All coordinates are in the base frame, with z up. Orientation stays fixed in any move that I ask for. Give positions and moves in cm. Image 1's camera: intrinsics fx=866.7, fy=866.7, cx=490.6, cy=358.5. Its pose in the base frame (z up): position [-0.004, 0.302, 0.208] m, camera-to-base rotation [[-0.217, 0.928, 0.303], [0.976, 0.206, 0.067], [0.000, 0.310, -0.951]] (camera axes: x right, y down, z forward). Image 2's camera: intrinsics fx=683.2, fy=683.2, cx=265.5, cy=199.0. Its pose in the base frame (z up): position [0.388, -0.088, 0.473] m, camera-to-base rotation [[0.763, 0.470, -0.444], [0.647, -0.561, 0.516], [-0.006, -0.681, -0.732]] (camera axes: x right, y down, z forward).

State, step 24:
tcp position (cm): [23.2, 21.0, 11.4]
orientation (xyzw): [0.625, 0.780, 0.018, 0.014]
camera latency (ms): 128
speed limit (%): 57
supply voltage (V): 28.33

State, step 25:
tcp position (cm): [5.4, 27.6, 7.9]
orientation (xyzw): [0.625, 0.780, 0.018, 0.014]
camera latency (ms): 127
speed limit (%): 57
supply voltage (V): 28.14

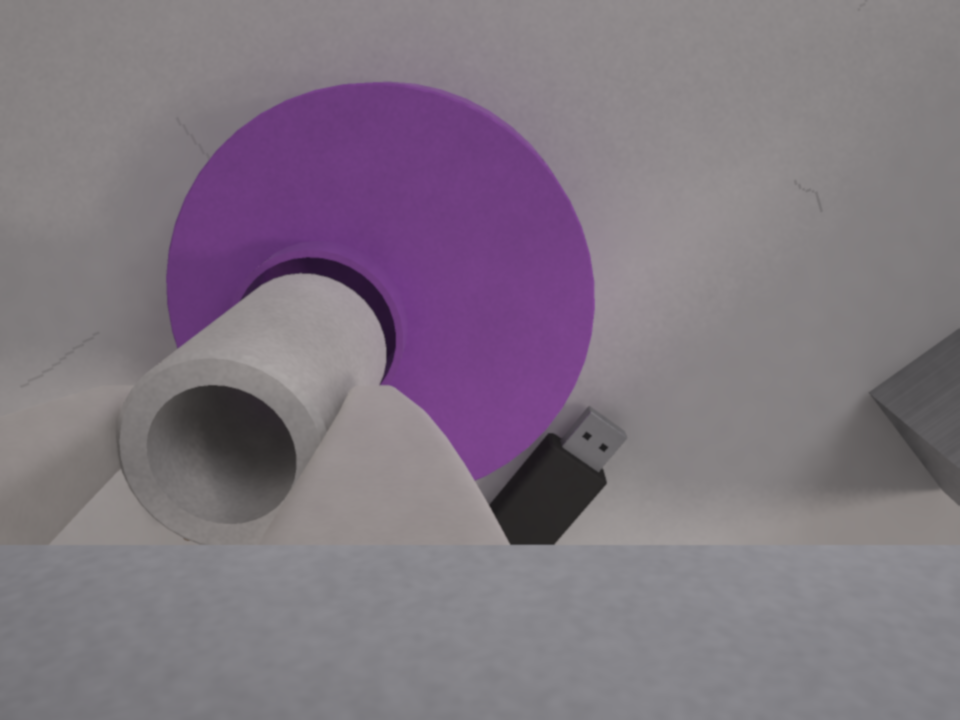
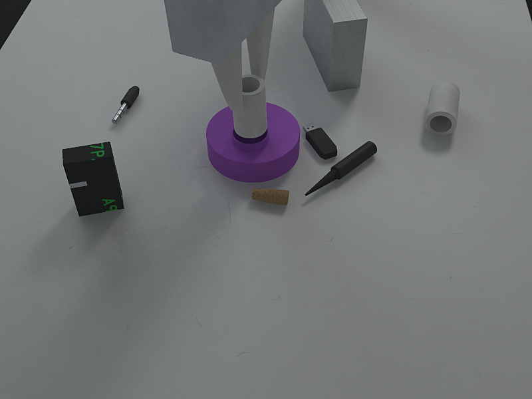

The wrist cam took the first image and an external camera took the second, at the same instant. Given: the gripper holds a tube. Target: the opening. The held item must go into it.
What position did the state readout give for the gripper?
[5.4, 27.6, 7.9]

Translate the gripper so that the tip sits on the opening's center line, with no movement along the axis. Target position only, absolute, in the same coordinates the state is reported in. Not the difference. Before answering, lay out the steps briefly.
Now at [5.4, 27.6, 7.9]
Move by [-0.1, 0.0, 0.0]
x: 5.4 - 0.1 = 5.3
y: 27.6 + 0.0 = 27.6
z: 7.9 + 0.0 = 7.9
Answer: [5.3, 27.6, 7.9]
